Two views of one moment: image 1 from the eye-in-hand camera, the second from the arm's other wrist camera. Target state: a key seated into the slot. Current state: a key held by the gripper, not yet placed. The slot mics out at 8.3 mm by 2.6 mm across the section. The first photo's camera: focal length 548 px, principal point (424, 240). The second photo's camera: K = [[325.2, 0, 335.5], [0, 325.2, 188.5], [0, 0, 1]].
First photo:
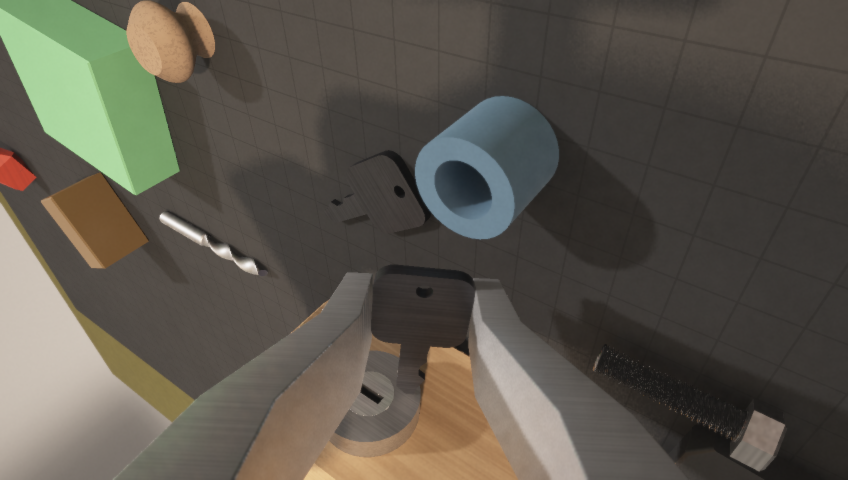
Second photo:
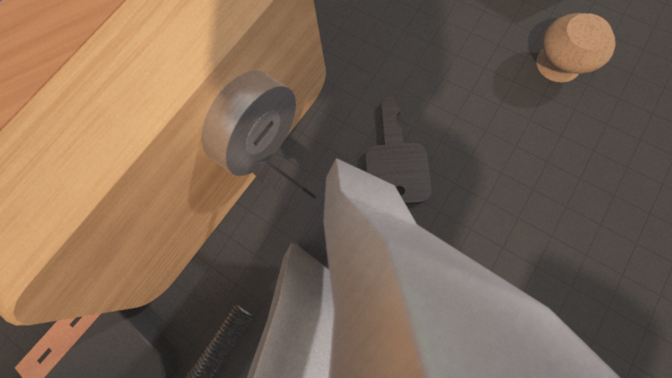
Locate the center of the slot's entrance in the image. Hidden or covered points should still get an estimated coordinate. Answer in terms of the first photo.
(369, 393)

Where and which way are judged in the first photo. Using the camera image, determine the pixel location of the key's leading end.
(409, 390)

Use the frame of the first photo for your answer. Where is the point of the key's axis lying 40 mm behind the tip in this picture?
(424, 285)

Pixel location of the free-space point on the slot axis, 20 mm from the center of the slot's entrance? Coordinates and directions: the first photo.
(366, 349)

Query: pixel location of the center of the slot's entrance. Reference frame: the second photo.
(263, 133)

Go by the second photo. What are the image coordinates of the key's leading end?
(253, 166)

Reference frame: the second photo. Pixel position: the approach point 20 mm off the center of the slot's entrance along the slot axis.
(321, 172)

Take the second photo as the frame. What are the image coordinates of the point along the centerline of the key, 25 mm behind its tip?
(320, 216)

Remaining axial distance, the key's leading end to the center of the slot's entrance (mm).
0.3 mm

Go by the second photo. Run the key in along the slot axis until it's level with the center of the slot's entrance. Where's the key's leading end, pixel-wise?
(252, 165)

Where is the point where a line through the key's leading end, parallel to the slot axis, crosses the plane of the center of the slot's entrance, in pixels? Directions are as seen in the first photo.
(409, 391)

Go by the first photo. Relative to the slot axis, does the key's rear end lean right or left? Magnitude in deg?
Right, 4 deg

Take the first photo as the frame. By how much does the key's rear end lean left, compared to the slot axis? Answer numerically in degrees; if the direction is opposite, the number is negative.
-4

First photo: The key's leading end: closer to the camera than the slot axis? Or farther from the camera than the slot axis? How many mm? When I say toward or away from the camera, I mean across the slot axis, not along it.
0.0 mm

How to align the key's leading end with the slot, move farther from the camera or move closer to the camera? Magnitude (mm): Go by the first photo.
0.0 mm

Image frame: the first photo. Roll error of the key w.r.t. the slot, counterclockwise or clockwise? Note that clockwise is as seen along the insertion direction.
Counterclockwise

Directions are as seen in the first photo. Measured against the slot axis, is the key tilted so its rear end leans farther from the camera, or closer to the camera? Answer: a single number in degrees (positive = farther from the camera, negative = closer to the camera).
4

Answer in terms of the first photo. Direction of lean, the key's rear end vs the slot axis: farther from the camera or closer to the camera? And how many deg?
Farther, 4 deg

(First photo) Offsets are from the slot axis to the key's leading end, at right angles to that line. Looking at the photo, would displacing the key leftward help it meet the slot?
Yes
